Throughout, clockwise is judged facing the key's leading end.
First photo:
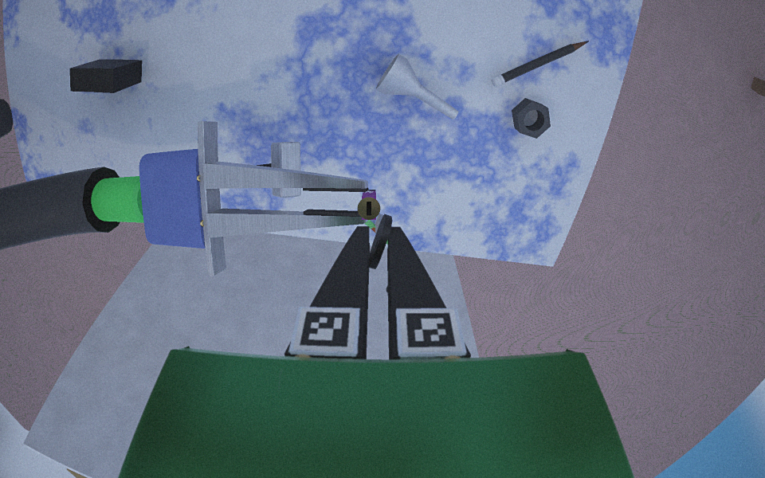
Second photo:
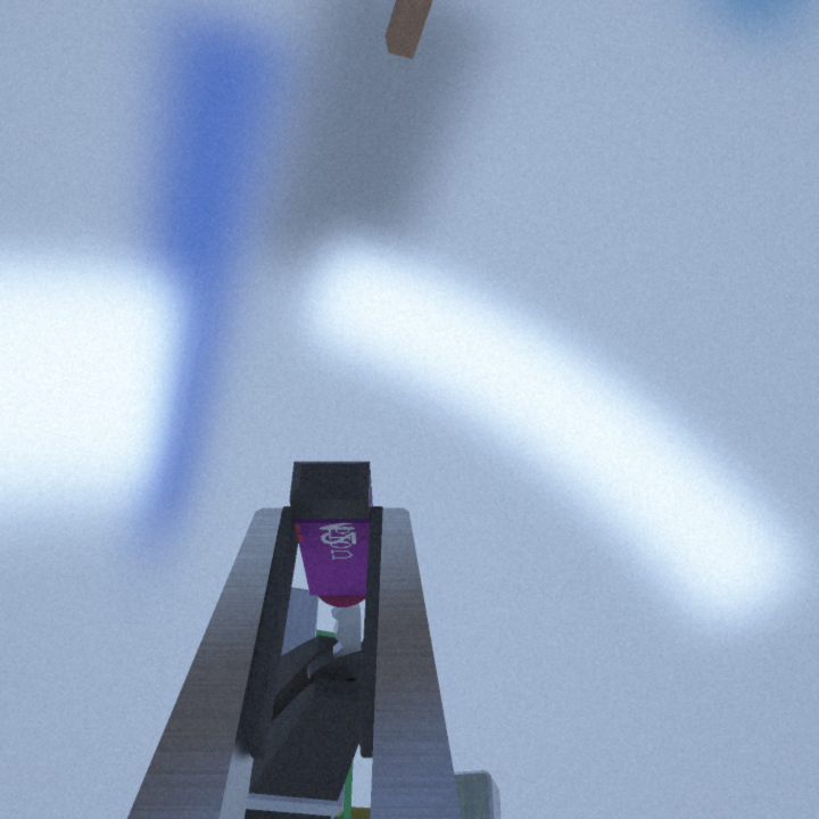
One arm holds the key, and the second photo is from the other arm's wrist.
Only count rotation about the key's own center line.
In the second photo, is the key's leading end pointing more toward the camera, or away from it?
Toward

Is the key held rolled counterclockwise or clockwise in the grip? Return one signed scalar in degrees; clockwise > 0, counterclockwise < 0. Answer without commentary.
-19
